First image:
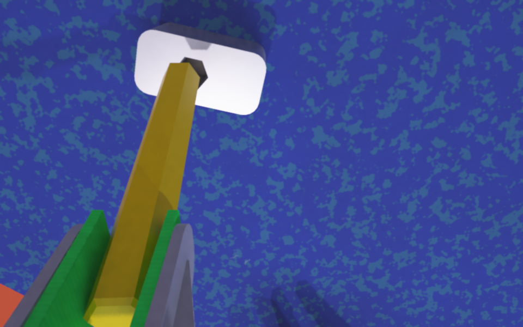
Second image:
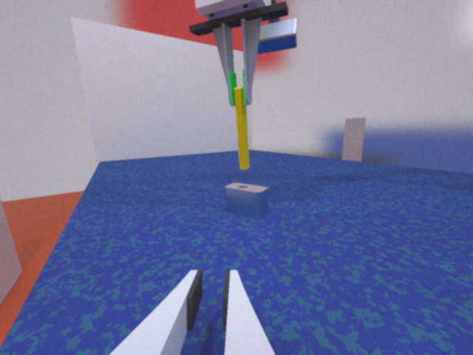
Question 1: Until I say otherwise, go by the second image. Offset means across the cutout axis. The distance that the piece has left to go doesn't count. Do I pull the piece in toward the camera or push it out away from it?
Pull it in toward the camera, 3.6 mm.
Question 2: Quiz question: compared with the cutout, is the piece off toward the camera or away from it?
Away from it
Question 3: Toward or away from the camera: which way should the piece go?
Toward the camera
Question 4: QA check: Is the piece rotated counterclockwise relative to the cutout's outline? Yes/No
Yes
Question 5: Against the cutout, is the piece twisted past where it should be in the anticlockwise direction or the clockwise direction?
anticlockwise
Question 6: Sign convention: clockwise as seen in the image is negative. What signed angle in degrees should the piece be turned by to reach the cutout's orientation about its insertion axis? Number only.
-13
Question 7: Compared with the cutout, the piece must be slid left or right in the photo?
Left
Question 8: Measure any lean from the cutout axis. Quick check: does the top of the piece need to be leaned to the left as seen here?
No.
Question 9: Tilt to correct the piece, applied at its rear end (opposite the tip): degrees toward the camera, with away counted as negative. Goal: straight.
-14°
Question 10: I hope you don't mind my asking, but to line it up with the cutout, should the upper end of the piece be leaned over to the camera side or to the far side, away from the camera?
Far side
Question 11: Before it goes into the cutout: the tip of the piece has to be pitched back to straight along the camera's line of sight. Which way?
Toward the lens
